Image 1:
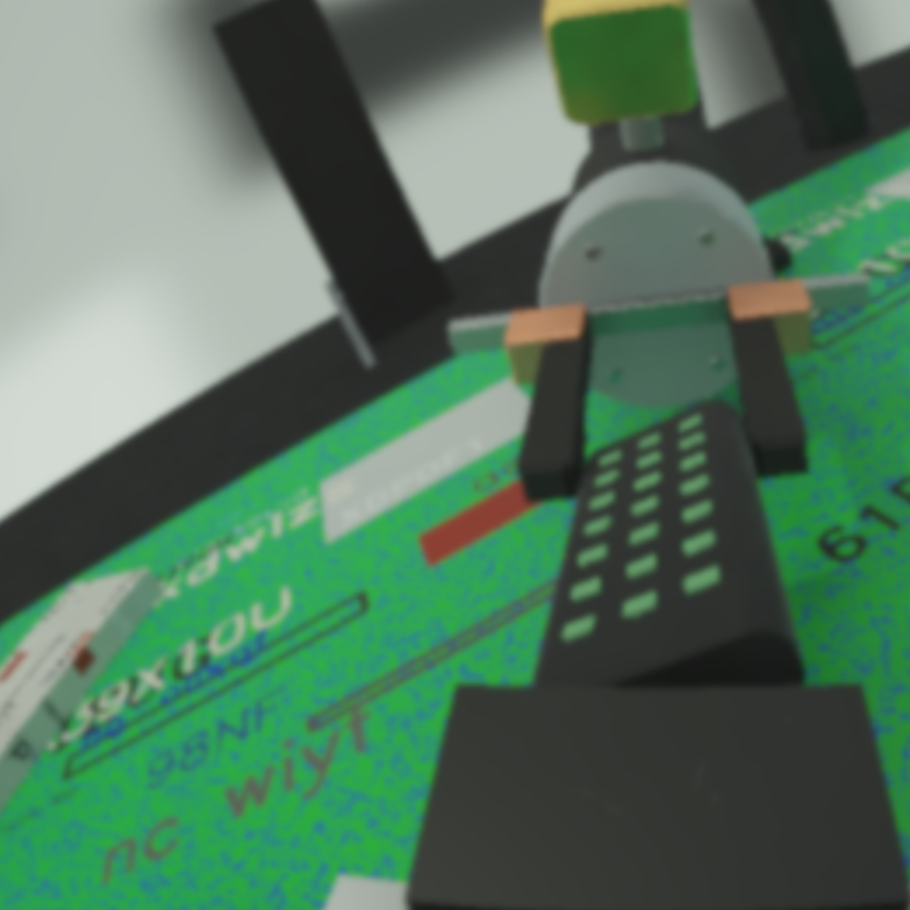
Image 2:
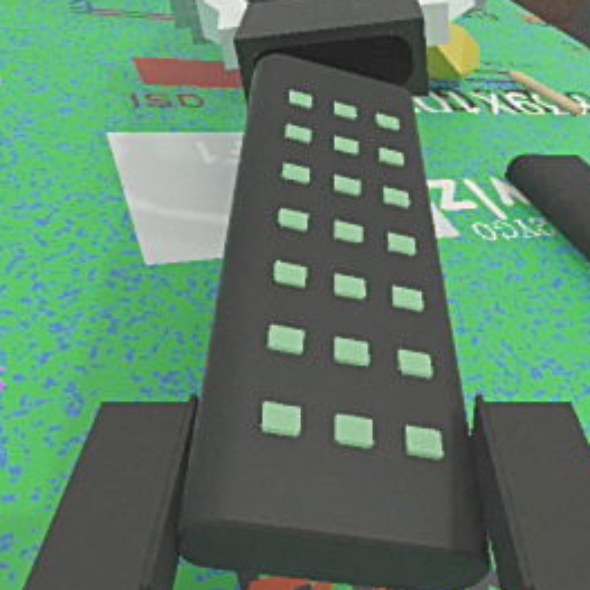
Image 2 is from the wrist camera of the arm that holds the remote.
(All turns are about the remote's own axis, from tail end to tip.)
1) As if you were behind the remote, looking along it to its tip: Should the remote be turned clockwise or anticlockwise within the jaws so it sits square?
anticlockwise
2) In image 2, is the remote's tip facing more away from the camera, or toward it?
away
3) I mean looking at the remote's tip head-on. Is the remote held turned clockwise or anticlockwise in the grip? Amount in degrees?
anticlockwise, 18°
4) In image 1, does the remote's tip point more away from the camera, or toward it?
toward
